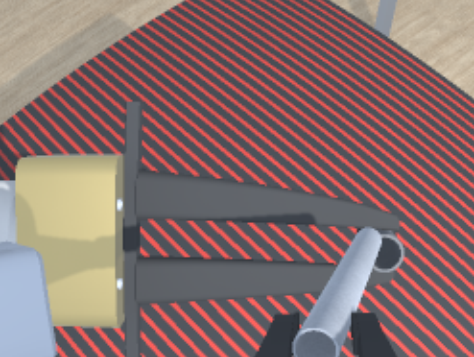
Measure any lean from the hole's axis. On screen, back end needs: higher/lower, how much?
Higher, 4°
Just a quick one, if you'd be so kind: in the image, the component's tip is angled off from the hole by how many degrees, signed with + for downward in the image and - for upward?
-4°
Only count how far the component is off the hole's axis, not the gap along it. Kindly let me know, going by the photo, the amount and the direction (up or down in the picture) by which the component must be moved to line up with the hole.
Down, 10 mm
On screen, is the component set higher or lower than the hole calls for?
higher
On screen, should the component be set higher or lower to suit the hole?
lower
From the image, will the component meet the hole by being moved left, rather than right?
No
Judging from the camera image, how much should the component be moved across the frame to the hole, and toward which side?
10 mm toward the right
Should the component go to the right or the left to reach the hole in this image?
The right
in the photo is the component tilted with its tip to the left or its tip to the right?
right
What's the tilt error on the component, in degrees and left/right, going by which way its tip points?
11° right
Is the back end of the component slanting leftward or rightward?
It slants leftward.
